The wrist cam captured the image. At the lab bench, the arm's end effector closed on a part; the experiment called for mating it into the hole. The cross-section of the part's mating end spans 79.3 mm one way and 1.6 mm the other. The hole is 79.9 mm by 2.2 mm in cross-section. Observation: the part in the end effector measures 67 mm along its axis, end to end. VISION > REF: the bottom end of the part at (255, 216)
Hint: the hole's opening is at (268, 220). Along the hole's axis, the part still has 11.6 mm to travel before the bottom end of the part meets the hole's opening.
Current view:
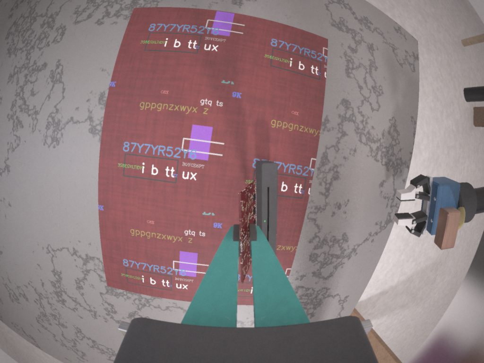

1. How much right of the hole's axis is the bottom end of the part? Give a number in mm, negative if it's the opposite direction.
-17.1
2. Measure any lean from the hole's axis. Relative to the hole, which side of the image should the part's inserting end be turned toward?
Left
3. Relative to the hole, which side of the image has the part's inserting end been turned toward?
Right
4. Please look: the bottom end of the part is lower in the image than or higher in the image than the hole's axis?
higher
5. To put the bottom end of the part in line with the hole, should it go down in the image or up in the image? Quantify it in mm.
down, 10.7 mm
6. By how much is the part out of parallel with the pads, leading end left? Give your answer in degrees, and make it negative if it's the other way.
-13
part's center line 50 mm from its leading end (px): (245, 234)
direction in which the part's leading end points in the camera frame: [0.23, -0.16, 0.96]
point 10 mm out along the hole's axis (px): (270, 223)
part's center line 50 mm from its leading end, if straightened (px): (267, 235)
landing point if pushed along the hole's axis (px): (253, 212)
